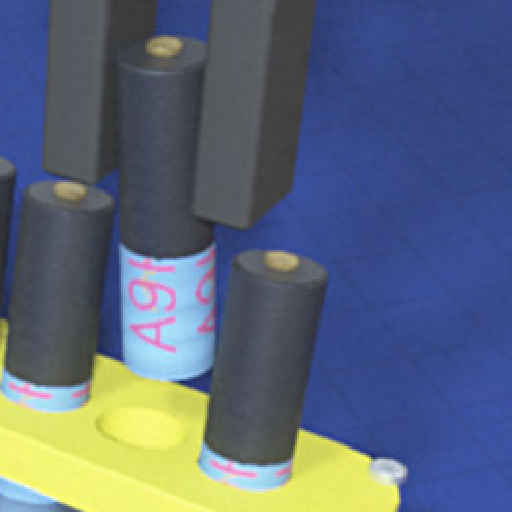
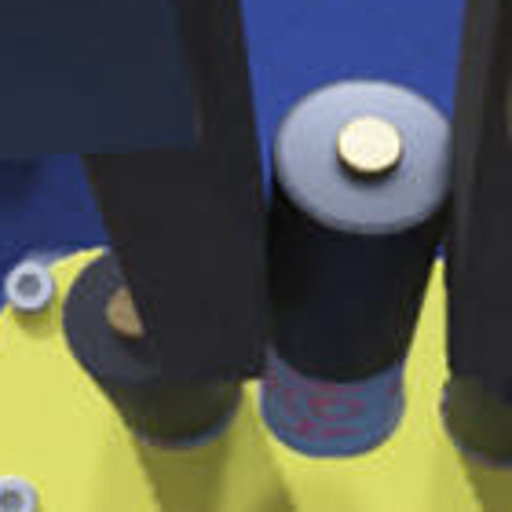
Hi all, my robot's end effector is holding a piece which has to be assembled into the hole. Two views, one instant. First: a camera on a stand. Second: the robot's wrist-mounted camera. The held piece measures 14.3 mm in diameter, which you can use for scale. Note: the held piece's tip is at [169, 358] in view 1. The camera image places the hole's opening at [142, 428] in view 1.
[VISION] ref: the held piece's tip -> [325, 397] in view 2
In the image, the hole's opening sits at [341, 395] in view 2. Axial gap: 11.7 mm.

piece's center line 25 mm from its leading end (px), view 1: [167, 212]
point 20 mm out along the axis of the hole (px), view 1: [160, 310]
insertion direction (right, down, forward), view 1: [-0.16, 0.89, 0.42]
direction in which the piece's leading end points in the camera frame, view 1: [0.00, 0.84, 0.54]
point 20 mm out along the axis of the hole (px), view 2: [339, 354]
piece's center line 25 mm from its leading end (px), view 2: [343, 294]
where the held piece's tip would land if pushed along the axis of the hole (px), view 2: [328, 418]
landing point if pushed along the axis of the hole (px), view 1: [158, 425]
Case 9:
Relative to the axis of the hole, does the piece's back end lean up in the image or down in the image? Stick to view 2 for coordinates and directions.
up
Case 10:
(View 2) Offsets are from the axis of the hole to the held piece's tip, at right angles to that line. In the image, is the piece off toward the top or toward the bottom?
Bottom
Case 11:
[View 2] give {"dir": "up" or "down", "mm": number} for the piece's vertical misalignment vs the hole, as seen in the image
{"dir": "down", "mm": 2.8}
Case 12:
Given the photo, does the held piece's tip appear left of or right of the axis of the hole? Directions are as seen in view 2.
left
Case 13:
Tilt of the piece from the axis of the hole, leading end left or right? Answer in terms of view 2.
left
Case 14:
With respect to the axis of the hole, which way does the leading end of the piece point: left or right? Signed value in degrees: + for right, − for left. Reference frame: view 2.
-5
